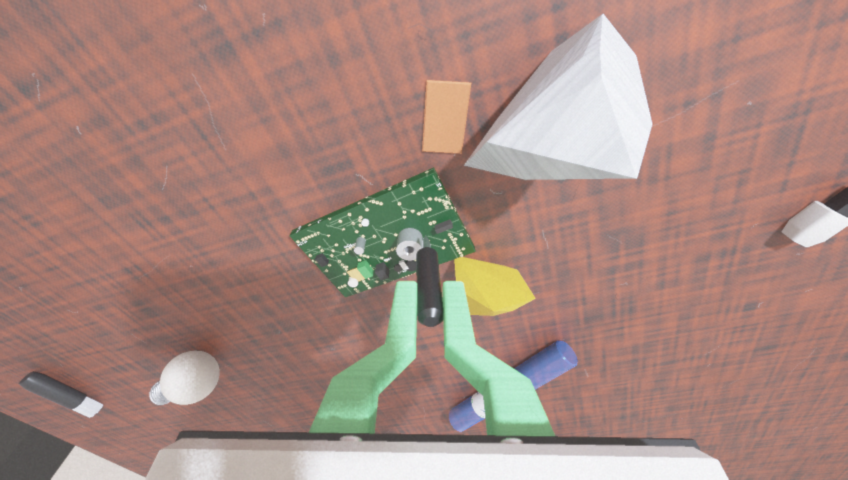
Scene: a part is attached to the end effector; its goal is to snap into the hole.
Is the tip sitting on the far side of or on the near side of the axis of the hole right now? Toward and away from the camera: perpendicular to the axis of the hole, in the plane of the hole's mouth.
Near side
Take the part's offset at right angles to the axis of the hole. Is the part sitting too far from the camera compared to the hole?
No
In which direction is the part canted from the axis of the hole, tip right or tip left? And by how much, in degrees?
Left, 2°
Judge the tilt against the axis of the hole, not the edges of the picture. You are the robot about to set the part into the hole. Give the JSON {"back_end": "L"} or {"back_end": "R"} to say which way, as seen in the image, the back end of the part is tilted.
{"back_end": "R"}
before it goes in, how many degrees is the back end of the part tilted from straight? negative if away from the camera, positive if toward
+2°
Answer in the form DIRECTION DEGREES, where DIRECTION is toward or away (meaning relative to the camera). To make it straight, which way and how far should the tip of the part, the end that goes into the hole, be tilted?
toward 2
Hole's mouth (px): (409, 250)
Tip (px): (425, 235)
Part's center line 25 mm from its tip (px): (427, 272)
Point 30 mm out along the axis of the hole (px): (406, 297)
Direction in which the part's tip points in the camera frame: [-0.02, -0.58, 0.81]
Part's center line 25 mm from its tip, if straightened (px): (425, 273)
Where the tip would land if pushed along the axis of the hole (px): (425, 233)
